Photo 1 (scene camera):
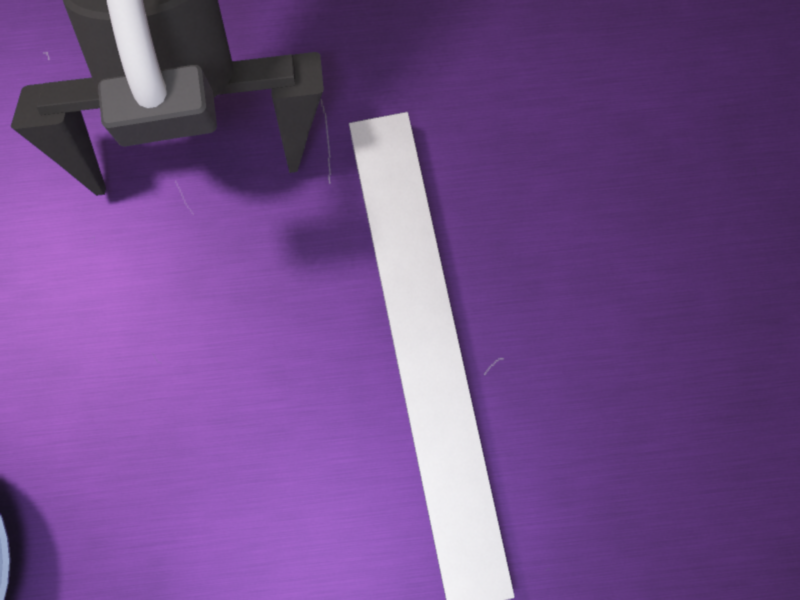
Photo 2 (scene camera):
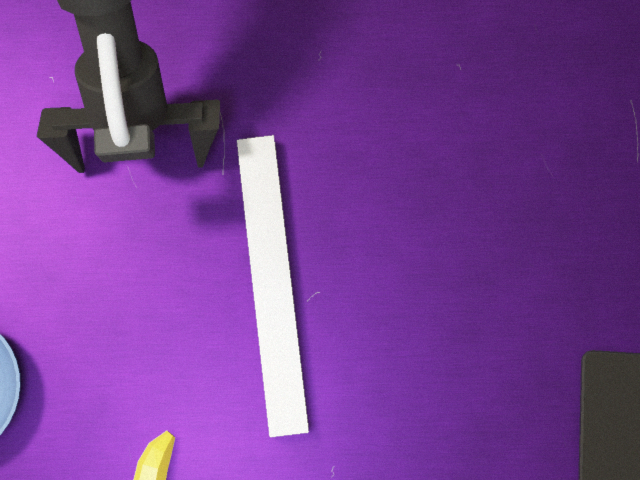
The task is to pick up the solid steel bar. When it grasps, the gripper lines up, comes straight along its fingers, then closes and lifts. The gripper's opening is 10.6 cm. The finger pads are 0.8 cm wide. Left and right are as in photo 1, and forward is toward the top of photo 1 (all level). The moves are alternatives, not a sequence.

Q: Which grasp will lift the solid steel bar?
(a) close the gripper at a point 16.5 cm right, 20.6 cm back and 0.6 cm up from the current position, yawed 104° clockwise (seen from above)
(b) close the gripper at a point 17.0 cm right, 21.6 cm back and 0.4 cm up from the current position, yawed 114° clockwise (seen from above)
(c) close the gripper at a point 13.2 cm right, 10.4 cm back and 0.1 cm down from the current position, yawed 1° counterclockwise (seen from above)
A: (c)

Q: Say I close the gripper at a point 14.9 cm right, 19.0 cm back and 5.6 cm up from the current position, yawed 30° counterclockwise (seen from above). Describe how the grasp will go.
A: The fingers miss it, and close on air.

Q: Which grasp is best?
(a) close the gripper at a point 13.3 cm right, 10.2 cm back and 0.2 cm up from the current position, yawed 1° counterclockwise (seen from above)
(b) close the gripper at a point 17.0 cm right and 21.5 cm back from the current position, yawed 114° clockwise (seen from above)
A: (a)
